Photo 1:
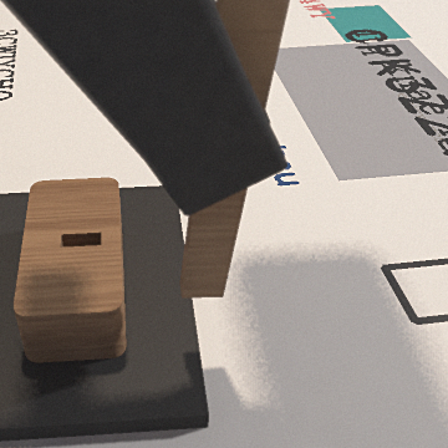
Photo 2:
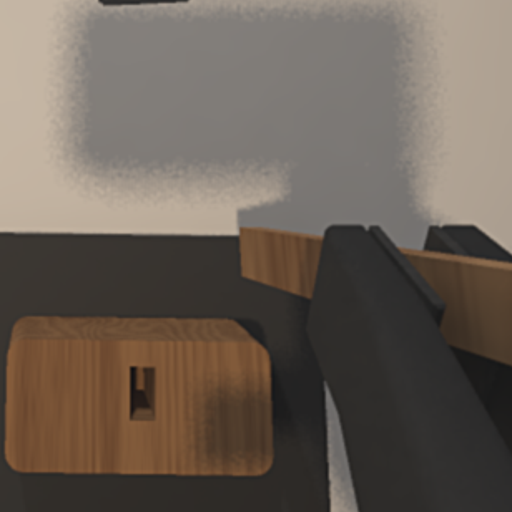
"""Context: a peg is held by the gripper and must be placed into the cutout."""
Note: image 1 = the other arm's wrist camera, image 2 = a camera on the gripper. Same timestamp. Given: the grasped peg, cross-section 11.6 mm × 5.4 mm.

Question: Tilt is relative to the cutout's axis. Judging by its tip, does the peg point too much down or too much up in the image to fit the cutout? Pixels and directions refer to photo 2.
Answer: down

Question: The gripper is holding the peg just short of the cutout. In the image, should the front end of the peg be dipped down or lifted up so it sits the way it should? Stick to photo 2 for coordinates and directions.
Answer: up

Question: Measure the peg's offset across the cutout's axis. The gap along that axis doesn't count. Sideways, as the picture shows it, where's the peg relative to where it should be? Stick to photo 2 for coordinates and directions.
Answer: Too far right

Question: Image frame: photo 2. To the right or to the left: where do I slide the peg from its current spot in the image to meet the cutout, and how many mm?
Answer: To the left, 27.2 mm

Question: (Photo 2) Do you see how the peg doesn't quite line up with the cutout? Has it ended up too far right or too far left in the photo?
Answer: It's ended up too far right.

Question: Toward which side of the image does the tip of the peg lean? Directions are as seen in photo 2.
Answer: Left

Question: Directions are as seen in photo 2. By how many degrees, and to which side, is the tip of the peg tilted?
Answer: 8° to the left

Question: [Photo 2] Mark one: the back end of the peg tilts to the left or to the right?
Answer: right

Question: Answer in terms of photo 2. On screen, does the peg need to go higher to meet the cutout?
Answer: No
